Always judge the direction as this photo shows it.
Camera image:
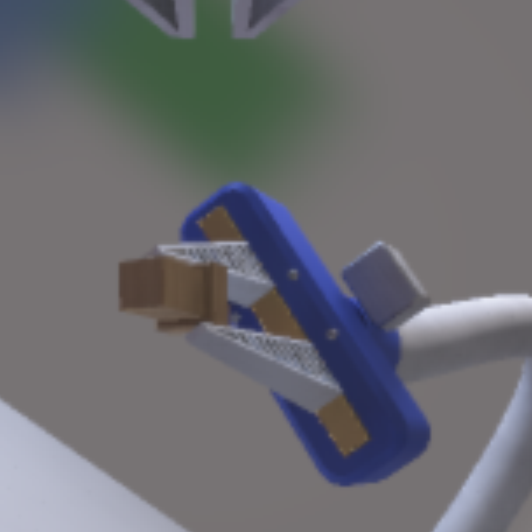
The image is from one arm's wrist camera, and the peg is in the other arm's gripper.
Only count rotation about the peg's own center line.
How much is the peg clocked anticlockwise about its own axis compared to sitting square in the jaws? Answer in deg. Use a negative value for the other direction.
-30.8
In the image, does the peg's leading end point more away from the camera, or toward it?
toward
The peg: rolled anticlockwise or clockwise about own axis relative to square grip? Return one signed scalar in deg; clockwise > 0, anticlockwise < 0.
30.8
